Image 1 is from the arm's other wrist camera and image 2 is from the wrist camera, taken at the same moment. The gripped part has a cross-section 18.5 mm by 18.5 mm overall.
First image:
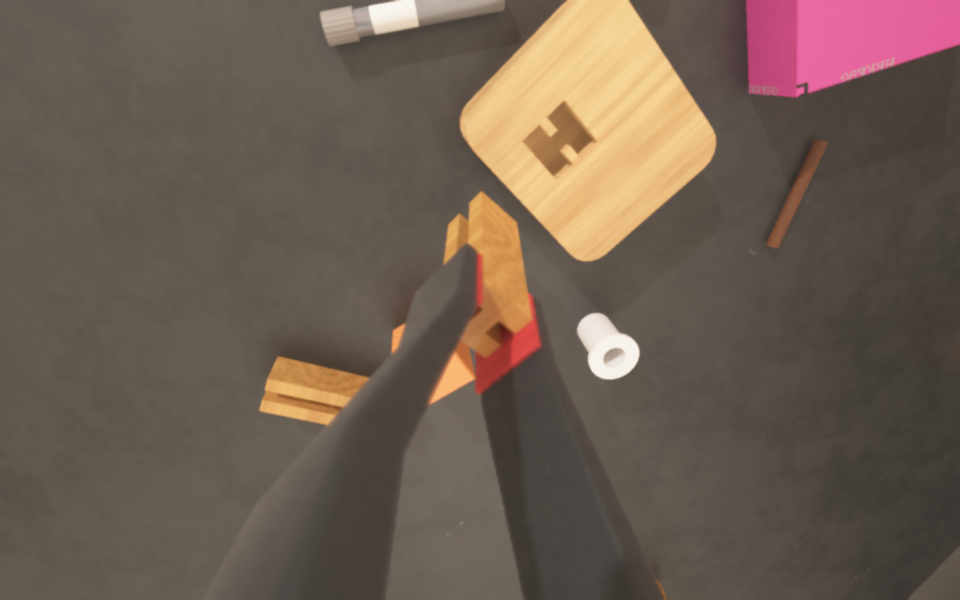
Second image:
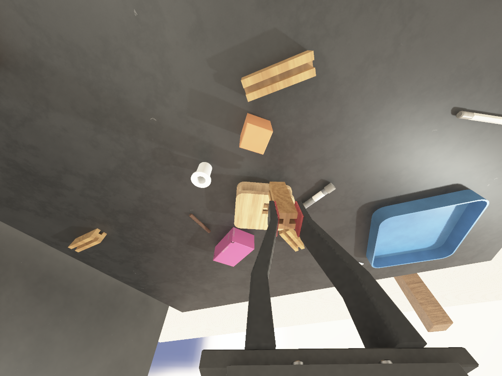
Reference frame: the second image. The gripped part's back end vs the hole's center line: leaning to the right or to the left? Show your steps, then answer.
Tip at (276, 188)
50 mm back along its center line: (283, 212)
If it were straight, that would be at (282, 219)
The difference has a component of 2.3 px to the right
At about 1.01 px/mm, that's 2.3 / 1.01 = 2.3 mm
Its back end leans asin(2.3 / 50) = 3° that way, so its tip points to the left
Answer: right
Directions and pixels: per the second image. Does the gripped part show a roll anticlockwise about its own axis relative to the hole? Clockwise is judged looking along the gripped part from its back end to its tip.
yes
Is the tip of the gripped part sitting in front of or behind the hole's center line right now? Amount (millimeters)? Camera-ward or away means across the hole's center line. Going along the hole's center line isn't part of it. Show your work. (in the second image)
The second image: tip at (276, 188), hole at (270, 209)
The first image: tip at (482, 223), hole at (560, 141)
Let g be the gap along the axis, d the offset away from the second image's camera, and s the offset to the right in the second image
s ≈ 12.0 mm
In the second image it looks -24.3 mm out along the axis: 0.72 g + 0.69 d - 0.02 s = -24.3
In the first image it looks 39.2 mm across the axis (down is positive): -1.0 d - 0.07 s = 39.2
Solving: g = 5.0 mm, d = -40.0 mm
Answer: in front, 40.0 mm
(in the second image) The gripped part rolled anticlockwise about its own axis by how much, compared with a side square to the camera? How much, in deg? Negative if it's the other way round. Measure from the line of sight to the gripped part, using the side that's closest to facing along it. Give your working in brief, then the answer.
Across its tip, its midline runs from (268, 188) to (283, 188)
Square to the camera, that would run from (269, 190) to (283, 186)
So it's rolled about 20° clockwise
Answer: -20
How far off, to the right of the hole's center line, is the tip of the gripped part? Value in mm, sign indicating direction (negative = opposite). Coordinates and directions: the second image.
12.0
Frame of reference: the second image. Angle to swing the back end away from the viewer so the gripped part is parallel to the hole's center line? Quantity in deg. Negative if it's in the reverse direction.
10
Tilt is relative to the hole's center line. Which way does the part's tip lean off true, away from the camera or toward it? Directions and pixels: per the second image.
Away
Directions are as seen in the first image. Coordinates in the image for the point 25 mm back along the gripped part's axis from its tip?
(483, 254)
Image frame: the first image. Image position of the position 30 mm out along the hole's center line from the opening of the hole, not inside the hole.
(587, 155)
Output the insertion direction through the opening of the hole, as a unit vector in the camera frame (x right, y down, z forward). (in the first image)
[-0.13, -0.42, 0.90]
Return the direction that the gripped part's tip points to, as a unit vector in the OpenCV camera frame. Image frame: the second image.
[-0.02, -0.47, 0.88]
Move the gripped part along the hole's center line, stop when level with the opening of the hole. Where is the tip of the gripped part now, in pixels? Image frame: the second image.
(275, 185)
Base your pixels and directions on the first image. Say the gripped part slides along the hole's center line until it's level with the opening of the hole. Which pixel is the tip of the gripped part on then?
(480, 219)
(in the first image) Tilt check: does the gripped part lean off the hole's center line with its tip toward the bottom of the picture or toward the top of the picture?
up
